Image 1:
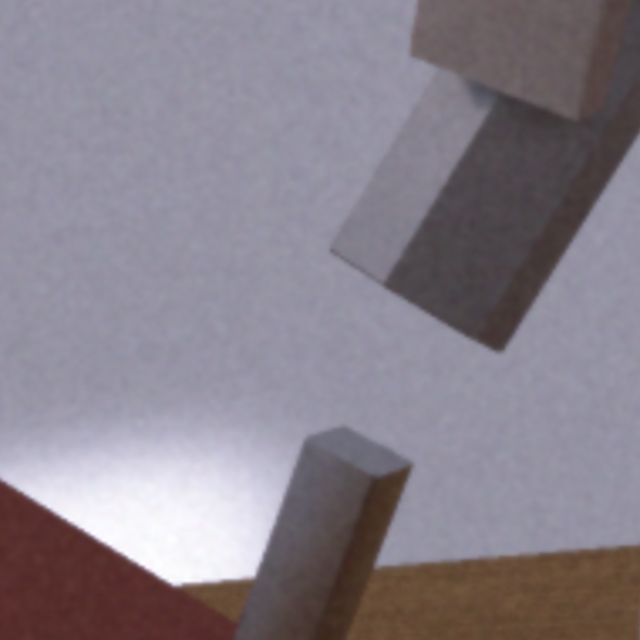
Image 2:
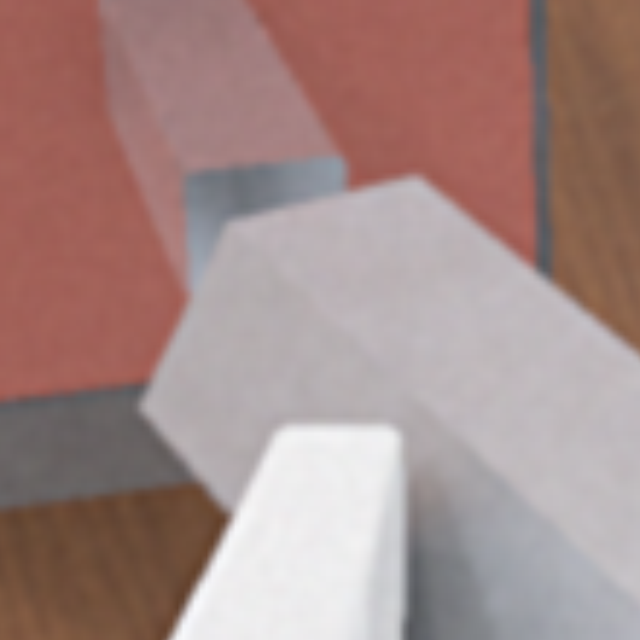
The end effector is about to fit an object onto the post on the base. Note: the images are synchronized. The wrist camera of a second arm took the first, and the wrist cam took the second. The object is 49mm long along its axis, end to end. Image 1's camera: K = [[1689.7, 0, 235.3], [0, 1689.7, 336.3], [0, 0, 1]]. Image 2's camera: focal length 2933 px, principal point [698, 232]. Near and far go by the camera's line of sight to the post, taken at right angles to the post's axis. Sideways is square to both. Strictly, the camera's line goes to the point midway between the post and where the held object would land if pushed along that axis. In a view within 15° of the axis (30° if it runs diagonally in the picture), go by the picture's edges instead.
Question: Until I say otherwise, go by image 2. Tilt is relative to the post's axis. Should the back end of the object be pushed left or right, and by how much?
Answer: Left, 12°
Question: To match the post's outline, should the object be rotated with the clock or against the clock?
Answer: against
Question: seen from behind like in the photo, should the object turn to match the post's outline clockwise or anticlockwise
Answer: anticlockwise
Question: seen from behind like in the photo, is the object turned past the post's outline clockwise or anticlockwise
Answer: clockwise
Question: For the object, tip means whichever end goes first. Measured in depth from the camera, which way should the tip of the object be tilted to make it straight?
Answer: Away from the camera
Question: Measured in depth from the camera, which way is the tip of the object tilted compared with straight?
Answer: Toward the camera
